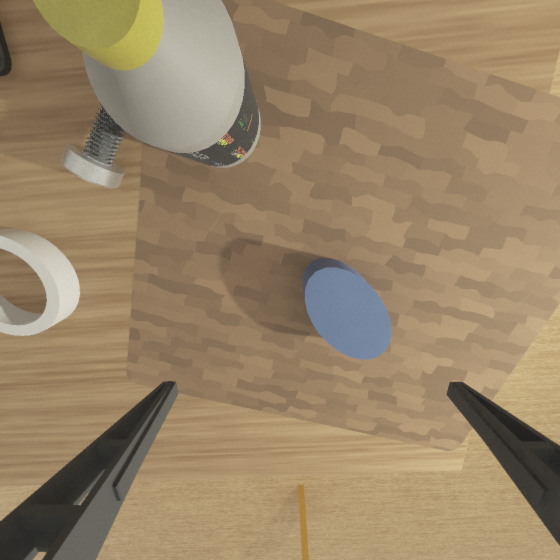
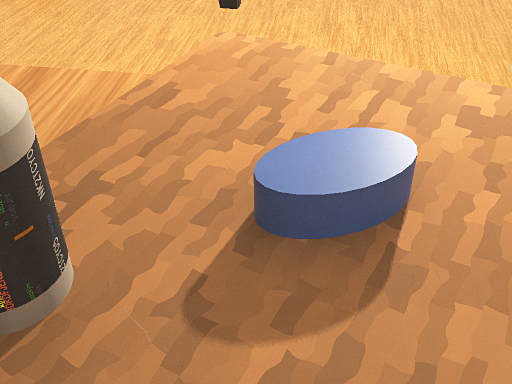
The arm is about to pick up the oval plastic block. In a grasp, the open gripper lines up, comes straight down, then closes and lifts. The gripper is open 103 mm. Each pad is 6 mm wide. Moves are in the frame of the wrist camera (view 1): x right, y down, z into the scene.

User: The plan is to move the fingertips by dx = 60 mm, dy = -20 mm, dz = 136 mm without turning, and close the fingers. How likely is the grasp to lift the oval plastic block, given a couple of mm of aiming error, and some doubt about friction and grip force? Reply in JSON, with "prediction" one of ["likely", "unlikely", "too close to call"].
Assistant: {"prediction": "likely"}

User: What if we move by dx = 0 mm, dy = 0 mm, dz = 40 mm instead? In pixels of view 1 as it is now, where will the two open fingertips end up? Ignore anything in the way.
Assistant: (207, 356) and (397, 356)

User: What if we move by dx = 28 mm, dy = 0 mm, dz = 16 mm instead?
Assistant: (255, 372) and (487, 372)

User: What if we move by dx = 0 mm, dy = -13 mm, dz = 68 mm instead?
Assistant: (219, 323) and (377, 322)

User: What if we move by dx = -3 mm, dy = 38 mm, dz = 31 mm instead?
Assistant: (197, 434) and (400, 435)
